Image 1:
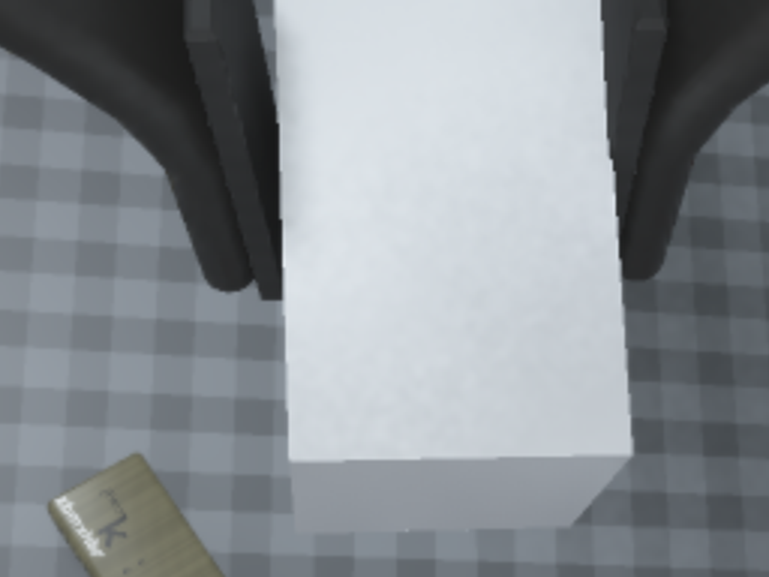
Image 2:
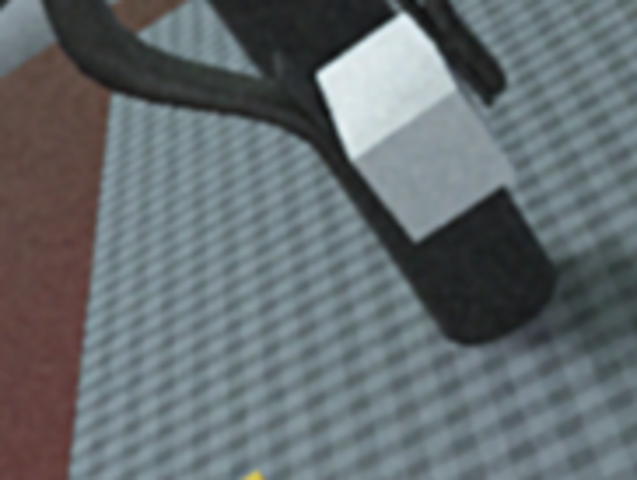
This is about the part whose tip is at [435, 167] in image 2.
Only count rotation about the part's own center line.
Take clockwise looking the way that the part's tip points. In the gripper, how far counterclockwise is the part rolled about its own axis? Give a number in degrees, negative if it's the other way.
+6
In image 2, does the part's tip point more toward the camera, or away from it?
Toward
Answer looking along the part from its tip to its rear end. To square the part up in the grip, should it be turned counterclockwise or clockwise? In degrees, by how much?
6 deg counterclockwise
